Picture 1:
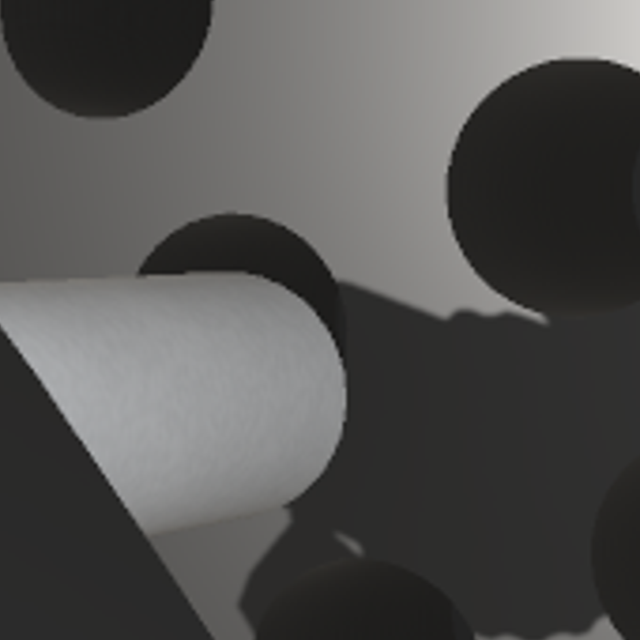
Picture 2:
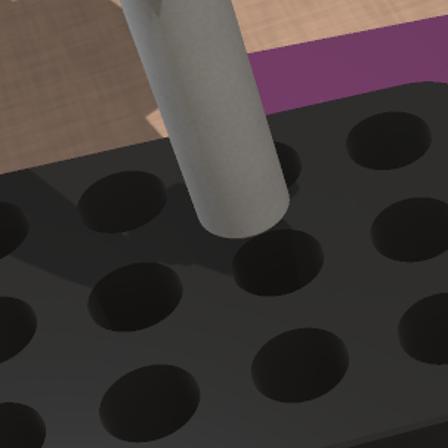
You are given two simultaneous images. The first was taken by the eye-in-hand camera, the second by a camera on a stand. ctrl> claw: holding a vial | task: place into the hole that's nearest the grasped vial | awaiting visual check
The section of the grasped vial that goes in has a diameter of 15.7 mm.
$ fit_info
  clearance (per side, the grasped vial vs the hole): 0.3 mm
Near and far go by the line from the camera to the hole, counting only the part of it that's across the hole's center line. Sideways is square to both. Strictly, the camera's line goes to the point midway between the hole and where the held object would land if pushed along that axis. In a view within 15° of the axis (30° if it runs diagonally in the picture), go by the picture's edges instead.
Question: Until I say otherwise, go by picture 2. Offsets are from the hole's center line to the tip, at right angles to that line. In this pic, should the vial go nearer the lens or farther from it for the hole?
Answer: Nearer
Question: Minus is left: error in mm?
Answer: -3 mm
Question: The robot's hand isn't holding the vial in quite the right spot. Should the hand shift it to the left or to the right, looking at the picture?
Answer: It should shift it to the right.
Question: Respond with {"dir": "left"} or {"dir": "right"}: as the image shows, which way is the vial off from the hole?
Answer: {"dir": "left"}
